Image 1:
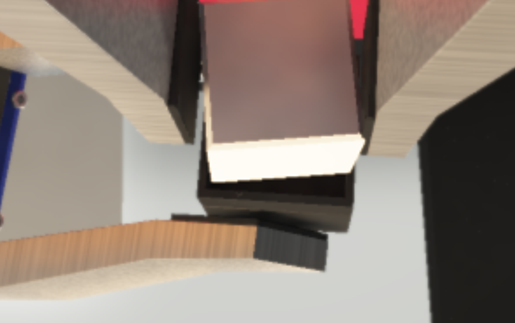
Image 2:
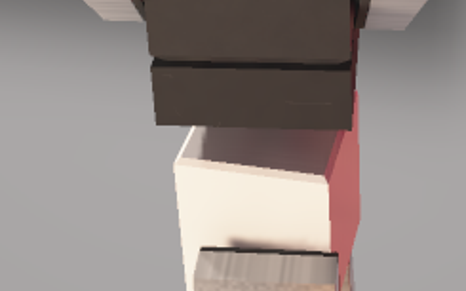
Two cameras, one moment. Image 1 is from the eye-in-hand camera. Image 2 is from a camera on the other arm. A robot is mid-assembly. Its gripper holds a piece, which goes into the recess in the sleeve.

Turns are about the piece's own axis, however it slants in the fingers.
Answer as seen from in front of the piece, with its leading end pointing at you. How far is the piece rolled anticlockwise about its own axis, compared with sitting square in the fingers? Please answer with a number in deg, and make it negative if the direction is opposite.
-8

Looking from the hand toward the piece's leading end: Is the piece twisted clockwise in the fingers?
No

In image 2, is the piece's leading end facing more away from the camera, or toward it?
Toward

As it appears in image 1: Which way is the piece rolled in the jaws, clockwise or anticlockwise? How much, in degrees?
Anticlockwise, 8°

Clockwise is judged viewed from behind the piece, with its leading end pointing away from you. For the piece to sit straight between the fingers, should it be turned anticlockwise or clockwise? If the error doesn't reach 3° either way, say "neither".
Clockwise
